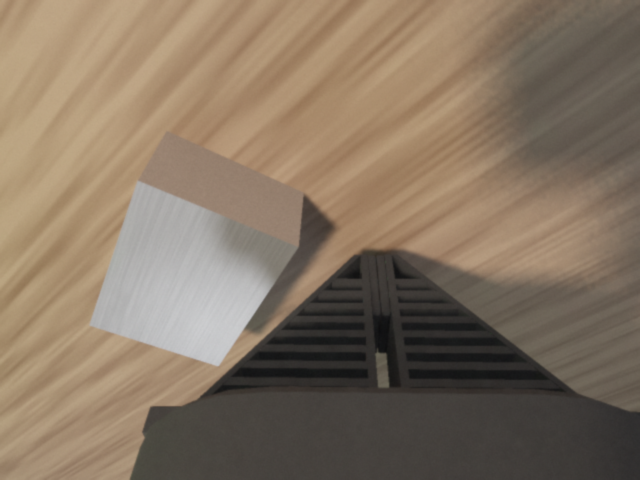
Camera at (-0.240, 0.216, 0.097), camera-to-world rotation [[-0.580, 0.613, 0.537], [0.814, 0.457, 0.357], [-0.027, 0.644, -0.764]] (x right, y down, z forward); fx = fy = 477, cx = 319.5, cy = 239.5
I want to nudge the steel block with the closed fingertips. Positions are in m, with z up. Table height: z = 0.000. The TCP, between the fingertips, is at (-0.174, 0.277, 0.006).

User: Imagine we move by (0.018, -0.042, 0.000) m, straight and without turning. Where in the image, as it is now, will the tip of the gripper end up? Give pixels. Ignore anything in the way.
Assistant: (203, 245)

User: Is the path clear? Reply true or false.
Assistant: false

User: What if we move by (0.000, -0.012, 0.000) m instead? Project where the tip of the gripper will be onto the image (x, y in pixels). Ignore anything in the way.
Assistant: (337, 254)

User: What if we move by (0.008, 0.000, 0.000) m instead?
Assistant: (355, 292)

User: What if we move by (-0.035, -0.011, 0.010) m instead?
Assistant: (444, 188)
